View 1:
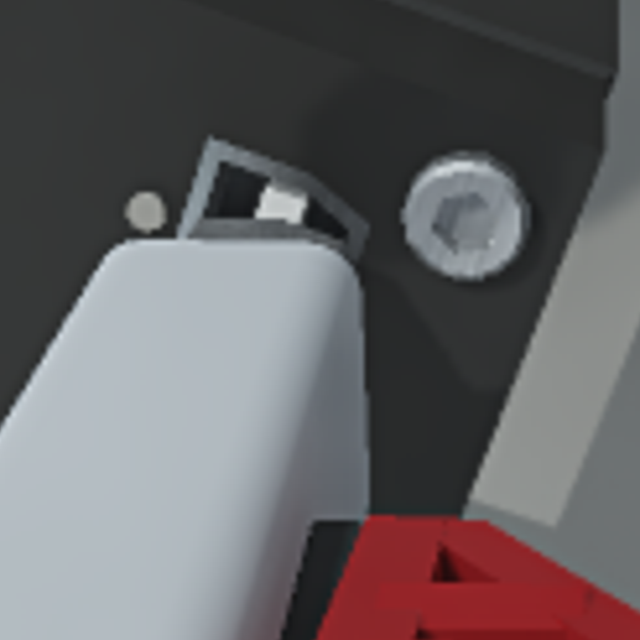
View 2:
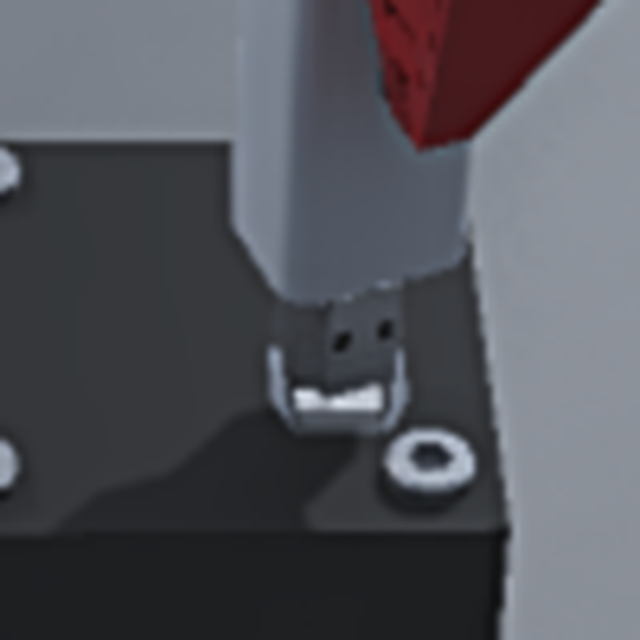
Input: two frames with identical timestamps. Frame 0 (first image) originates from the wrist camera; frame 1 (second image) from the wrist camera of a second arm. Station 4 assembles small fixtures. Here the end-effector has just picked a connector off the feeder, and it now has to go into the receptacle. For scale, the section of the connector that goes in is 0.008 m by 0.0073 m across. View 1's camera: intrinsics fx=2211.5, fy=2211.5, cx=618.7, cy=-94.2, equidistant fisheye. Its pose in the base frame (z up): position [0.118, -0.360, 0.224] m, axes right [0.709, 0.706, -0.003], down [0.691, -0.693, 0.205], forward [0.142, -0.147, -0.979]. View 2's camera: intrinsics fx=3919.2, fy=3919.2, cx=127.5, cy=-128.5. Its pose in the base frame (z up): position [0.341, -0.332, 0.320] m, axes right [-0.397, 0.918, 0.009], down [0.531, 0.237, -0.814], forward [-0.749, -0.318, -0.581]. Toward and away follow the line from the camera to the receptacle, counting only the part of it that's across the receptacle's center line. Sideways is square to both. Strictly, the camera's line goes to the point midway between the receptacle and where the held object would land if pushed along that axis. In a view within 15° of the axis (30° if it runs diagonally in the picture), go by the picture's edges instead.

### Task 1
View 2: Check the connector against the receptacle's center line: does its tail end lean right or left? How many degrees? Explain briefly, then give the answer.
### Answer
Tip at (340, 361)
30 mm back along its center line: (358, 45)
If it were straight, that would be at (358, 44)
The difference has a component of 0.2 px right
At about 14.29 px/mm, that's 0.2 / 14.29 = 0.0 mm
Its tail end leans asin(0.0 / 30) = 0° that way
Answer: 0 deg

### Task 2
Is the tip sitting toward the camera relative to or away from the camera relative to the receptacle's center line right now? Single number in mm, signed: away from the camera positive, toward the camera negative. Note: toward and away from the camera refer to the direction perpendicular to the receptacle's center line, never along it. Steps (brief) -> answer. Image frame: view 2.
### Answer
View 2: tip at (340, 361), receptacle at (338, 390)
View 1: tip at (274, 290), receptacle at (265, 253)
Let g be the gap along the axis, d the offset away from view 2's camera, and s the offset to the right in view 2
s ≈ 0.0 mm
In view 2 it looks 2.2 mm out along the axis: 0.73 g + 0.68 d = 2.2
In view 1 it looks 1.2 mm across the axis (right is positive): -1.0 d + 0.03 s = 1.2
Solving: g = 4.1 mm, d = -1.2 mm
Answer: -1.2

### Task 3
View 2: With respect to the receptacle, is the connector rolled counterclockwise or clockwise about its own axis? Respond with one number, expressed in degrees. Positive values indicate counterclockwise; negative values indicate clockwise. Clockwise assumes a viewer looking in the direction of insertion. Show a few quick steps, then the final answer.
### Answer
Across its tip, its midline runs from (291, 375) to (389, 348)
Matched to the receptacle, that would run from (287, 362) to (394, 361)
So it's rolled about 20° counterclockwise
Answer: 20
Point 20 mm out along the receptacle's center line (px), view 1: (195, 413)
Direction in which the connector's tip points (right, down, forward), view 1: [0.00, -0.21, 0.98]
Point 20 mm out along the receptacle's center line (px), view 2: (349, 187)
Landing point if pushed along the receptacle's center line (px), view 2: (338, 401)
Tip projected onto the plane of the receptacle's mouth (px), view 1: (285, 262)
